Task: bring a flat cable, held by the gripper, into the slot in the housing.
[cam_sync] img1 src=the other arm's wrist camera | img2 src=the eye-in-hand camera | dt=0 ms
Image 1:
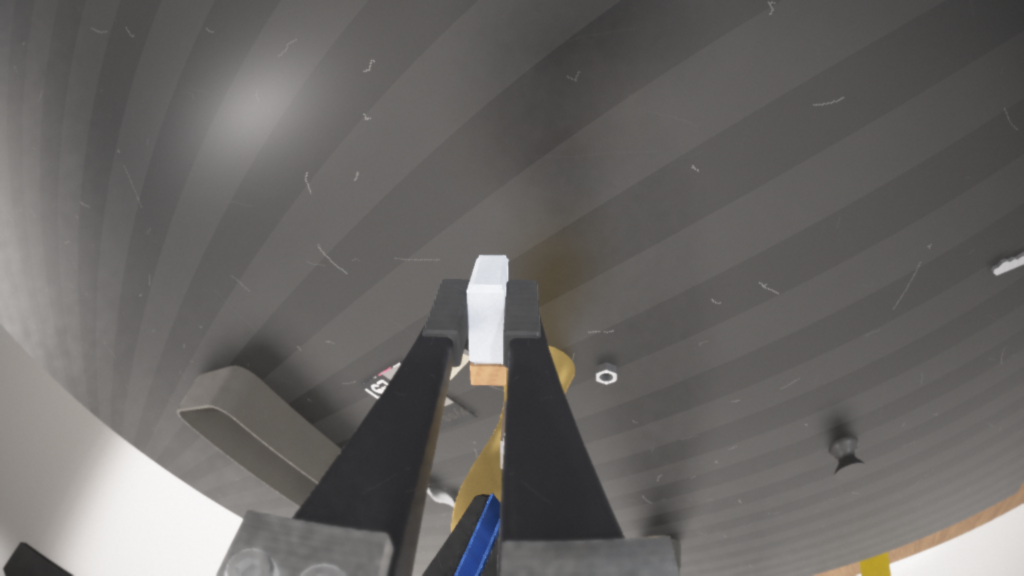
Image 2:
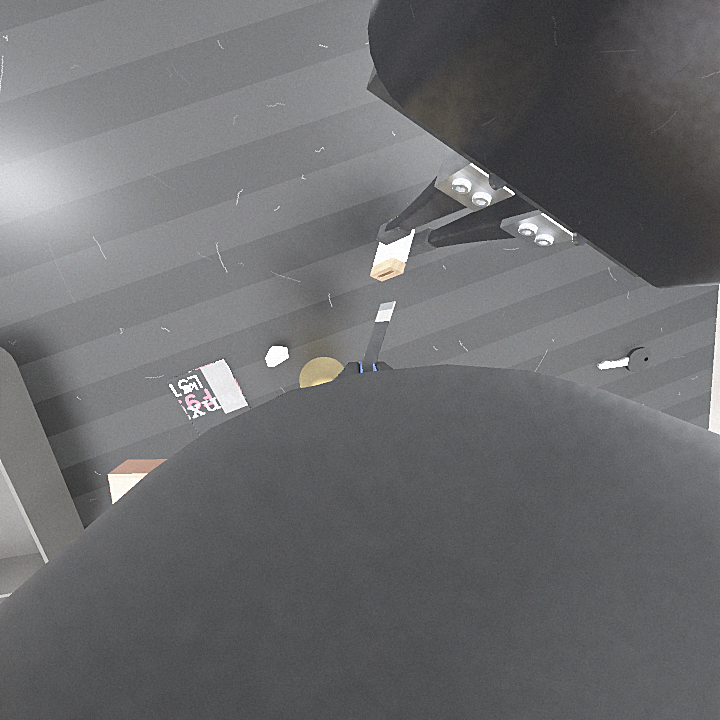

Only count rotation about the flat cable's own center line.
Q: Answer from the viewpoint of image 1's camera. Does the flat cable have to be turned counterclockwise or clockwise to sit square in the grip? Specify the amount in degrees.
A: Clockwise, 21°
